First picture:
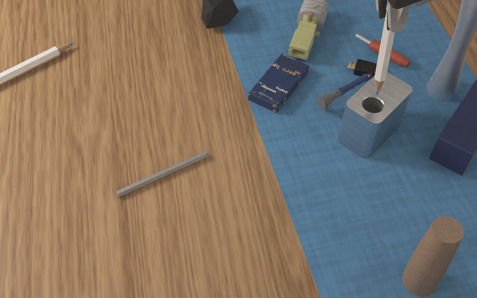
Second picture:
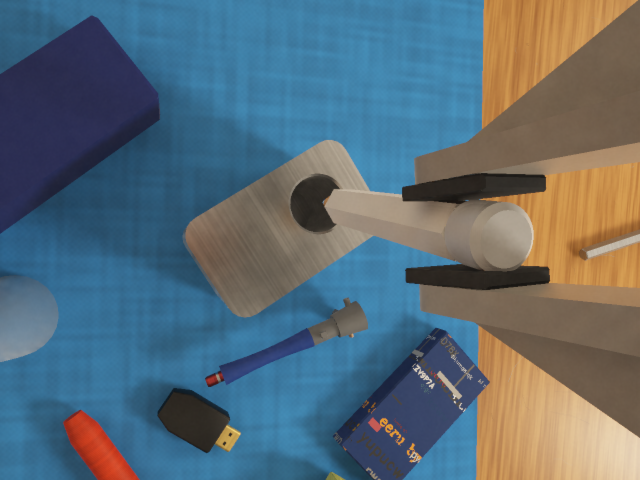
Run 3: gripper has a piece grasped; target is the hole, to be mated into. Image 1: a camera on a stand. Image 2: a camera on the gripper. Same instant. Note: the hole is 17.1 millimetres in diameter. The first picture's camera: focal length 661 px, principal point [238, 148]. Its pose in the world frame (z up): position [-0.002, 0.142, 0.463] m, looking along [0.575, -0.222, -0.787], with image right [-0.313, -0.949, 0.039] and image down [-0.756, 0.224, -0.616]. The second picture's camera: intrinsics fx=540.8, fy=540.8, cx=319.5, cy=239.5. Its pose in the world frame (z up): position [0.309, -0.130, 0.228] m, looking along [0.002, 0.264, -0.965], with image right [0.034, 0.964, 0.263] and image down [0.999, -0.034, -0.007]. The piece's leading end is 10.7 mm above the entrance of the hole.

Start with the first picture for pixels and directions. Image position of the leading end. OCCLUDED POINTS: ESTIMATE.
[376, 94]
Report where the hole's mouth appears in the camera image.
[373, 104]
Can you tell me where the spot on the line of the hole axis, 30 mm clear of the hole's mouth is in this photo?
[380, 78]
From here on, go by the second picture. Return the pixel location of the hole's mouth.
[318, 203]
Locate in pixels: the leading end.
[324, 202]
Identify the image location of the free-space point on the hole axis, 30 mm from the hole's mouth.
[349, 195]
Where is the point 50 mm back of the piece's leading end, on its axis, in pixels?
[394, 216]
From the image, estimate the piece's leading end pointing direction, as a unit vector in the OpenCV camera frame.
[-0.27, -0.12, 0.96]
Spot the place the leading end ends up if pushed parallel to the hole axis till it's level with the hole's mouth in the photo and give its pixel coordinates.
[314, 205]
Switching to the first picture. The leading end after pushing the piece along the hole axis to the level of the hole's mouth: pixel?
[374, 103]
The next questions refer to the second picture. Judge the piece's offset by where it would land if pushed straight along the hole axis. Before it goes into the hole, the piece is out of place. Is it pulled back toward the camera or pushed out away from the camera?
Pulled back
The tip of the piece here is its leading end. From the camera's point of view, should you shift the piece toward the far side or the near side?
The far side
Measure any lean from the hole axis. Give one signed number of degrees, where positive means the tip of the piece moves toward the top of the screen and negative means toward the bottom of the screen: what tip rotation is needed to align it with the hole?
-7
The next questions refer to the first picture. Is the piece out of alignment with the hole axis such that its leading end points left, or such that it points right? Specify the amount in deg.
right, 5°
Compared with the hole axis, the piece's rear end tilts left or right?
left
